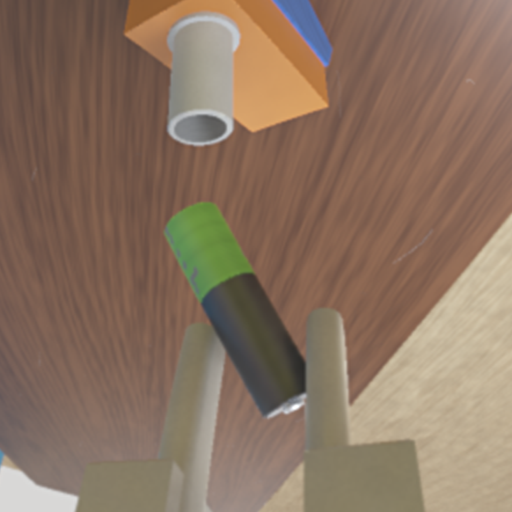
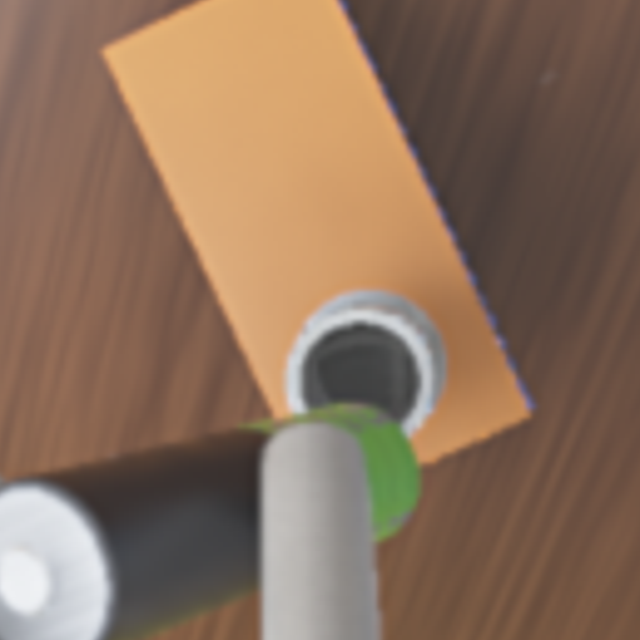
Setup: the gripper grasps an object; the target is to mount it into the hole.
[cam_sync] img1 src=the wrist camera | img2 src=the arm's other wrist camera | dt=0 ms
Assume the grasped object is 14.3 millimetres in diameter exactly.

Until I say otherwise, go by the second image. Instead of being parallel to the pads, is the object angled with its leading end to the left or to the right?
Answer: right

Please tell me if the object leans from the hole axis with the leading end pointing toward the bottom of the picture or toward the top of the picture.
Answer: up

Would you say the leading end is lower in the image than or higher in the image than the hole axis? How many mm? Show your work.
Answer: Leading end at (357, 473), hole at (360, 381)
Gap along the axis ≈ 30.4 mm
Pushed straight in, it lands at (367, 440)
Its miss has a component of 59.4 px toward the bottom of the picture
Scale that way ≈ 8.17 px/mm
Offset = 59.4 / 8.17 = 7.3 mm
Final answer: 7.3 mm lower

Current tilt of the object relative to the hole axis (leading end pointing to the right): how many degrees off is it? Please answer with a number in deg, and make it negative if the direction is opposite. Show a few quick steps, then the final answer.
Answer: Leading end at (357, 473)
50 mm back along its center line: (34, 578)
If it were straight, that would be at (324, 571)
The difference has a component of 302.9 px to the left
At about 14.45 px/mm, that's 302.9 / 14.45 = 21.0 mm
Its back end leans asin(21.0 / 50) = 25° that way, so its leading end points to the right
Final answer: 25

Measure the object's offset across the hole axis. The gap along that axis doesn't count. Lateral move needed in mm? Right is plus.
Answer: -0.9 mm

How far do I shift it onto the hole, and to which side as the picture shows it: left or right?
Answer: 0.9 mm to the left
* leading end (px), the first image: (190, 220)
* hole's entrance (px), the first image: (200, 129)
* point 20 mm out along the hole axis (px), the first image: (200, 193)
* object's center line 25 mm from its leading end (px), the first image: (237, 306)
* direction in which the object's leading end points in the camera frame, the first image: [-0.51, -0.85, 0.11]
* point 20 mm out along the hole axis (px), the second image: (352, 393)
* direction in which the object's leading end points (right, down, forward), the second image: [0.44, -0.19, 0.88]
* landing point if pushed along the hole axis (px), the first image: (191, 115)

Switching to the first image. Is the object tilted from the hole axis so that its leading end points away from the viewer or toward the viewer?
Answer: away

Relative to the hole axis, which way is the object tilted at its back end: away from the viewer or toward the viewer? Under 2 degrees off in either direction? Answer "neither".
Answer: toward
